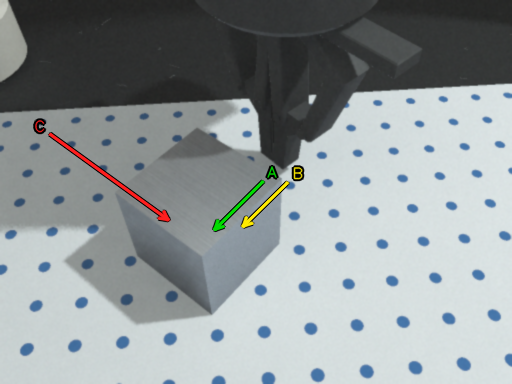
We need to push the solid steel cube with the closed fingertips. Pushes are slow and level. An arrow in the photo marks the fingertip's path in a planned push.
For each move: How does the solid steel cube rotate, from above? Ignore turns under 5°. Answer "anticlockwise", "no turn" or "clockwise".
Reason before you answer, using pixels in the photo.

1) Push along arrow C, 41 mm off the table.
Center of mass: [204, 220]
Path: [50, 134] to [168, 219]
Looking along the push, its line passes 17 mm right of the center of mass.
Pushing on the right turns it counterclockwise.
Answer: anticlockwise
